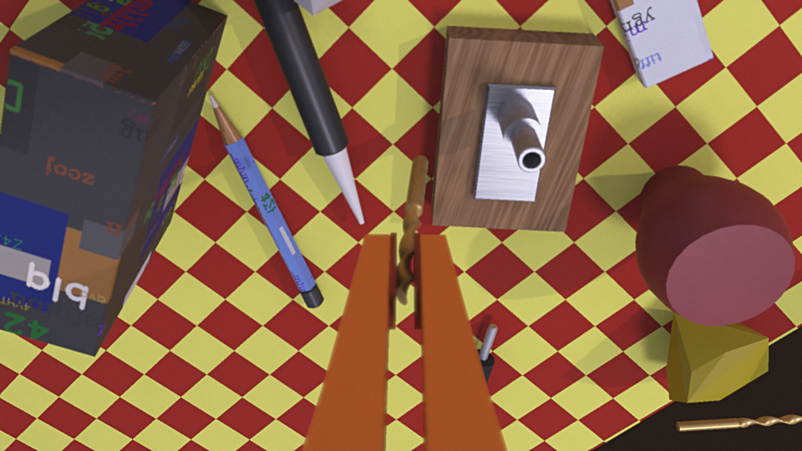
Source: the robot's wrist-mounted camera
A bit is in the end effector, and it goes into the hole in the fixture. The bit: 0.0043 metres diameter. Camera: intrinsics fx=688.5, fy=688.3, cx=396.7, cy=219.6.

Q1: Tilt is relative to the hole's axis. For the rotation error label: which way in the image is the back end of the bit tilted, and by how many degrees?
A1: Left, 4°
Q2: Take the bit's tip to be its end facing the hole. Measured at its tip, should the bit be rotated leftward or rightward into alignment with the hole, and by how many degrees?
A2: Leftward, 4°
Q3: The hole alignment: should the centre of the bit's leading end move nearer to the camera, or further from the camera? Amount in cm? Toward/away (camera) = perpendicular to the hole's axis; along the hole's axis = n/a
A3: Further, 1.0 cm
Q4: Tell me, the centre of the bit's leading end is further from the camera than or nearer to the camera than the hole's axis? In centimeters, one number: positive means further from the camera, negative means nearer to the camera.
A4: -1.0
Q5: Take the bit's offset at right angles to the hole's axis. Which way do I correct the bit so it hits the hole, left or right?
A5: right
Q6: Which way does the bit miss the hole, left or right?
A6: left
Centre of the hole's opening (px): [531, 160]
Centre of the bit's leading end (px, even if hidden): [420, 161]
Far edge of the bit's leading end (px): [421, 167]
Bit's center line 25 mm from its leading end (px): [414, 207]
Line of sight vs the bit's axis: 27 degrees
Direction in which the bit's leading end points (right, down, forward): [0.09, -0.52, 0.85]
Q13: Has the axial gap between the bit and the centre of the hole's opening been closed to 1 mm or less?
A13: No
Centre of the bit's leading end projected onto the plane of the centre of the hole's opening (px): [419, 151]
